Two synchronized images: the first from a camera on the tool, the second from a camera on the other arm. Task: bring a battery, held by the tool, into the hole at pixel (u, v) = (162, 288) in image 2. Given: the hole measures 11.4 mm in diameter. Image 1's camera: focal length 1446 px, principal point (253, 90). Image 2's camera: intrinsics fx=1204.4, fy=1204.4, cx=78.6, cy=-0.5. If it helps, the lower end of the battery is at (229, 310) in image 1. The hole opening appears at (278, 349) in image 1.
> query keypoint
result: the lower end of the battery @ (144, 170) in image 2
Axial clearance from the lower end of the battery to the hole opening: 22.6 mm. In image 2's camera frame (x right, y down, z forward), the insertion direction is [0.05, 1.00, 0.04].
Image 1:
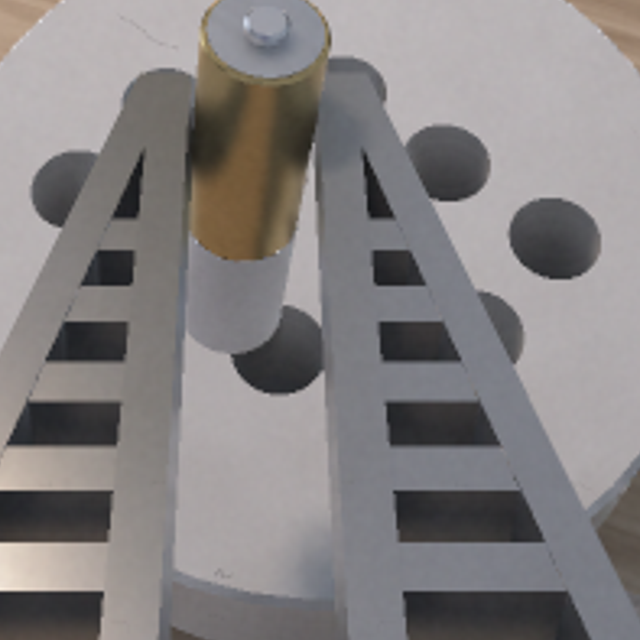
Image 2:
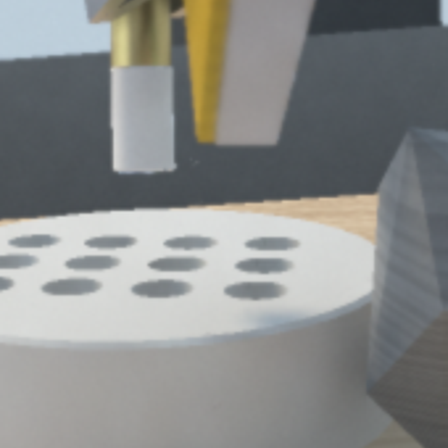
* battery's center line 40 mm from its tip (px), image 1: (261, 63)
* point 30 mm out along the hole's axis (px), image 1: (283, 231)
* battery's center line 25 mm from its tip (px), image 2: (140, 25)
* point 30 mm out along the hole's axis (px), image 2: (154, 121)
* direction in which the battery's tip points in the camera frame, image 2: [0.02, 1.00, -0.08]
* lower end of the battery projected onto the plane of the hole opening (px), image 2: (150, 300)
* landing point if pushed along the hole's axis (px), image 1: (232, 390)

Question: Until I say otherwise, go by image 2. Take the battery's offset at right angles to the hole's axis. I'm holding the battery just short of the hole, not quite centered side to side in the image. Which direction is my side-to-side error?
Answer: Leftward.

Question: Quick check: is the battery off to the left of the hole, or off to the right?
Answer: It's off to the left.

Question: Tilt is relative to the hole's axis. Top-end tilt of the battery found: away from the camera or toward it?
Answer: The top end is tilted 7° away from the camera.

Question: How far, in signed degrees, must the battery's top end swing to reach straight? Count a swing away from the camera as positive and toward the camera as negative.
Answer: -7°

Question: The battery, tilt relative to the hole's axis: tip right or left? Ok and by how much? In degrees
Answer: left, 1 degree

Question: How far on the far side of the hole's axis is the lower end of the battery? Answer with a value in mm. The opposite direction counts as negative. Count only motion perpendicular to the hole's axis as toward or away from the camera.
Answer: -7.2

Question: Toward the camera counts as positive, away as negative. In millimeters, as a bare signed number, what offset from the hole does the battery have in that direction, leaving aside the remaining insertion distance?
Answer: 7.2

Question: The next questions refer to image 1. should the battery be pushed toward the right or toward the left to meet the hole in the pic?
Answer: toward the right

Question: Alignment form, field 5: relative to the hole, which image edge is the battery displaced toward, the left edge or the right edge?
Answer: Left edge
